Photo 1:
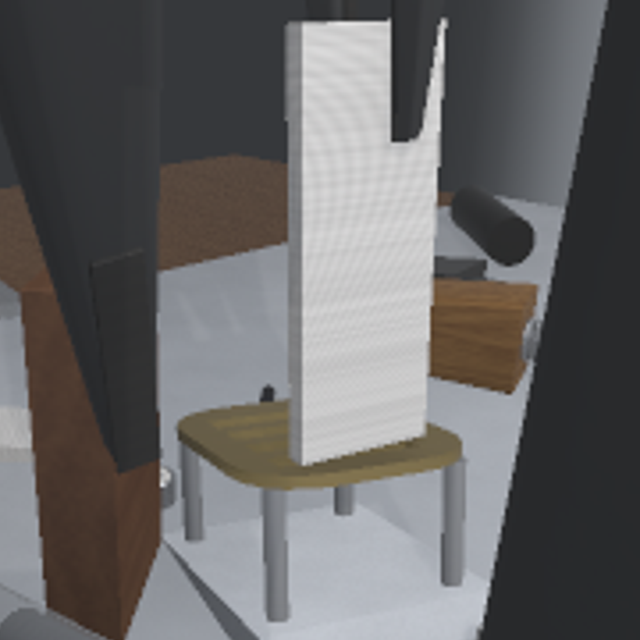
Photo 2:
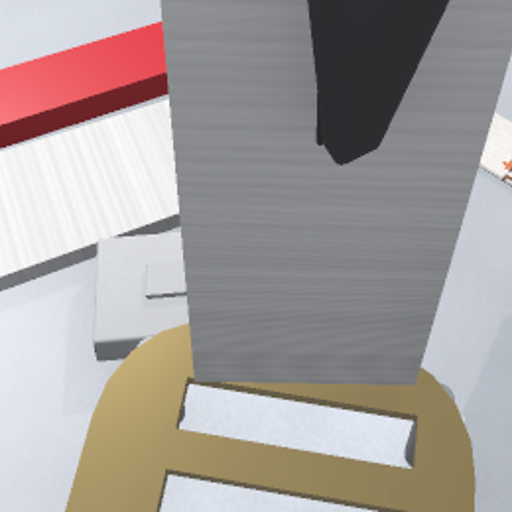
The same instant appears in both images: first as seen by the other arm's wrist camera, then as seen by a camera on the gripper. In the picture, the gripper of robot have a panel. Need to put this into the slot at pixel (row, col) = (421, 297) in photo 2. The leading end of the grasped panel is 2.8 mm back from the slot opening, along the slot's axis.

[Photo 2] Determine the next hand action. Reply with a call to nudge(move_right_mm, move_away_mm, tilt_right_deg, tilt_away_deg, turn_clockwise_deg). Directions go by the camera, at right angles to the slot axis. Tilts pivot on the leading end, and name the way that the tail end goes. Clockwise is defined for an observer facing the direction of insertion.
nudge(-1.0, -6.7, -2, -5, 9)
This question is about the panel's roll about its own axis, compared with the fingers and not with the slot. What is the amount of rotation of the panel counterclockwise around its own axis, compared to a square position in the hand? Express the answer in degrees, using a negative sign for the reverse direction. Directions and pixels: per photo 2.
-29
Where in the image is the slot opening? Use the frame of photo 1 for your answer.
[344, 452]
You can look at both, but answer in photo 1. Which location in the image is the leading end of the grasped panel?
[358, 447]
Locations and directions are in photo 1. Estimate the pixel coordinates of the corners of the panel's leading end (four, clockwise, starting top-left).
[289, 459], [410, 429], [424, 435], [302, 466]
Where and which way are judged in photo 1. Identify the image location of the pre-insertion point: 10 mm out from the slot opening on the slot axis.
[343, 407]
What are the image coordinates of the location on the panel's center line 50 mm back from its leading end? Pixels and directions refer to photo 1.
[364, 200]
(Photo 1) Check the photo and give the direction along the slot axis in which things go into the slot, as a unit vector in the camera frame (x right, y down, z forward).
[0.04, 0.94, 0.34]
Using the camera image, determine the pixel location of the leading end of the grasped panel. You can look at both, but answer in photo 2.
[305, 367]
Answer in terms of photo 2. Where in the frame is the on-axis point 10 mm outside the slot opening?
[297, 399]
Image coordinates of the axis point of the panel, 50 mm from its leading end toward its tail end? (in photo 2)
[324, 165]
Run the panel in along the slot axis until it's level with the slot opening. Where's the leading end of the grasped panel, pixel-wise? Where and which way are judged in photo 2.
[304, 373]
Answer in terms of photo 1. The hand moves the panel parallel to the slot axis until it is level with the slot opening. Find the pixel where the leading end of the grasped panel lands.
[358, 460]
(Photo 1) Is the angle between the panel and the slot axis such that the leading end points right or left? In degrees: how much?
Left, 1°
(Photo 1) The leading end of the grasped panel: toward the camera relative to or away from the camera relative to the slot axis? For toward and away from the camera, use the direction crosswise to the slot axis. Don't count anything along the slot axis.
Toward
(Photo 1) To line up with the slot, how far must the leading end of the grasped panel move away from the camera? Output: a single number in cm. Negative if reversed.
+0.60
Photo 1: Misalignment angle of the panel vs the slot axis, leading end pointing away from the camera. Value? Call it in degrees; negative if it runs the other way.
+6
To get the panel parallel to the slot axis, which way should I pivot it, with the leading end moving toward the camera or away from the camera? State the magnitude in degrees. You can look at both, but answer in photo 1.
Toward, 6°
